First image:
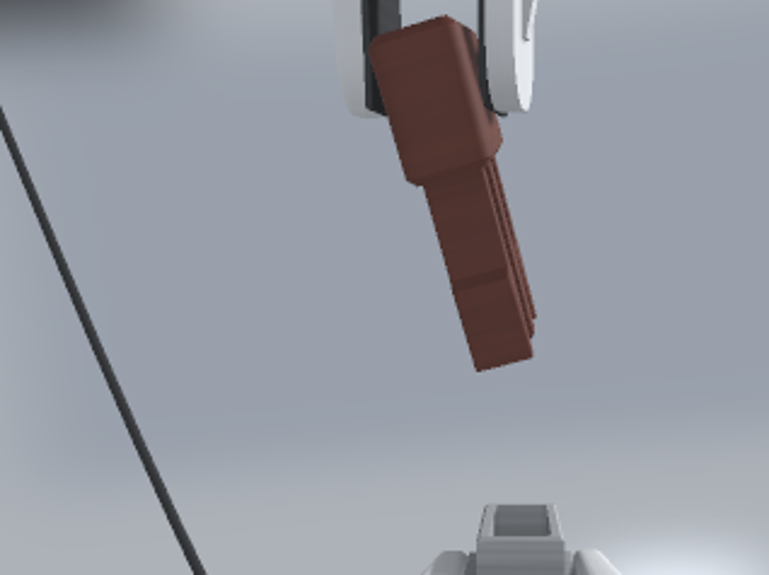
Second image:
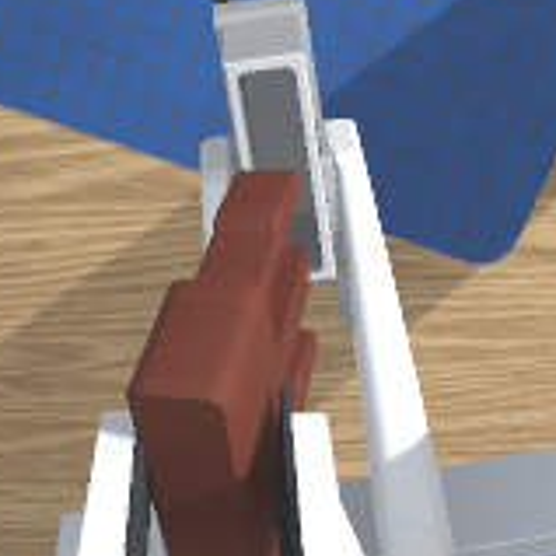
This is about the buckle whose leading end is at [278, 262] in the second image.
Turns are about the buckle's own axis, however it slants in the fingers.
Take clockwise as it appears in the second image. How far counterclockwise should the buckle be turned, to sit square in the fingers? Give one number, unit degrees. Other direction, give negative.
-8
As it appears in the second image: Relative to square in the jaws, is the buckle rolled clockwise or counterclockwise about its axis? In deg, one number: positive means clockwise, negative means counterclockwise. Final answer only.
-8
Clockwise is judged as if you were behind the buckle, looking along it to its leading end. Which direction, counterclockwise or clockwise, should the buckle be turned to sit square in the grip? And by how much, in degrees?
8° clockwise
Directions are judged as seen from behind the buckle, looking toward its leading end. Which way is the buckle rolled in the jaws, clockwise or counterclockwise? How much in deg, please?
8° counterclockwise
